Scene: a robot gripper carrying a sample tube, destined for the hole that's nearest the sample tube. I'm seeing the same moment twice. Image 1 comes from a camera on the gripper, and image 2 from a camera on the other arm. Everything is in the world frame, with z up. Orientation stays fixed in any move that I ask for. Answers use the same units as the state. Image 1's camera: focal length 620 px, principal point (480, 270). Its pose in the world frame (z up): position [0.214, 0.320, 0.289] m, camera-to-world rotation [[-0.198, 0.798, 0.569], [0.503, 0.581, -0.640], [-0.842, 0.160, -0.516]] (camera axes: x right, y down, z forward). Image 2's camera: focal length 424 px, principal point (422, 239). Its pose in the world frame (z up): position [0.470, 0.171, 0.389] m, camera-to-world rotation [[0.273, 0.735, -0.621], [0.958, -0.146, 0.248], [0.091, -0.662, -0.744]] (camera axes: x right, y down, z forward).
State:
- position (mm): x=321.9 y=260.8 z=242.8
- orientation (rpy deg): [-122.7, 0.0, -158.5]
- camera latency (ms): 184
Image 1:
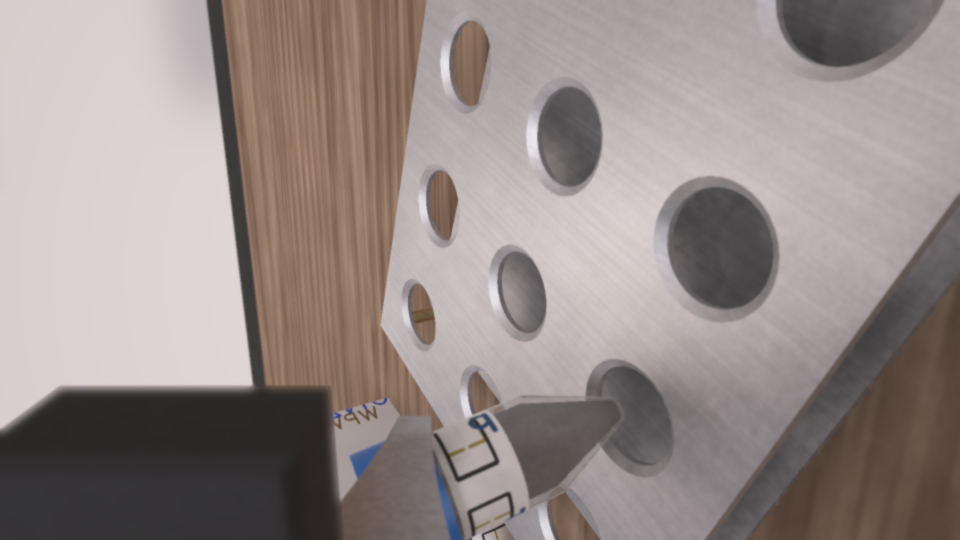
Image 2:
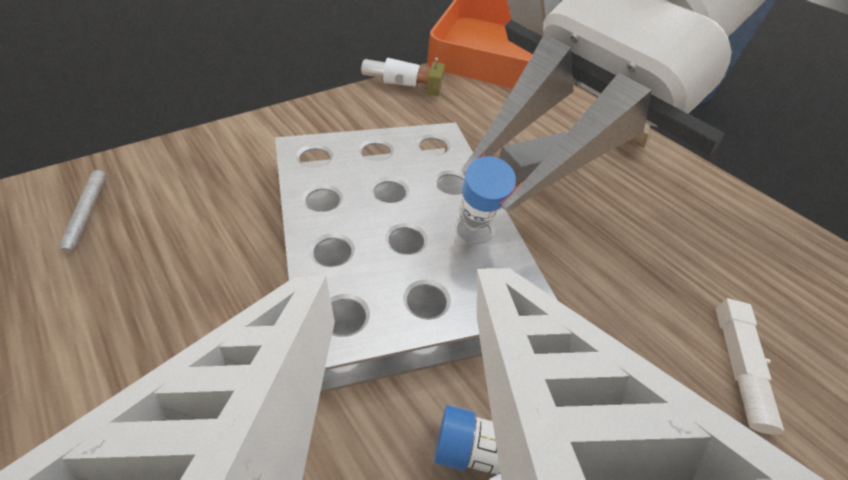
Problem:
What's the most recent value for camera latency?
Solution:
184 ms
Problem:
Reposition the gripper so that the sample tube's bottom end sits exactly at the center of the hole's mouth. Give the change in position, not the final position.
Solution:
x=0.9 y=2.3 z=-0.9
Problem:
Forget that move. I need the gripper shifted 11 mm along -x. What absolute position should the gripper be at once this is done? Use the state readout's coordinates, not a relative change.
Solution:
x=310.9 y=260.8 z=242.8
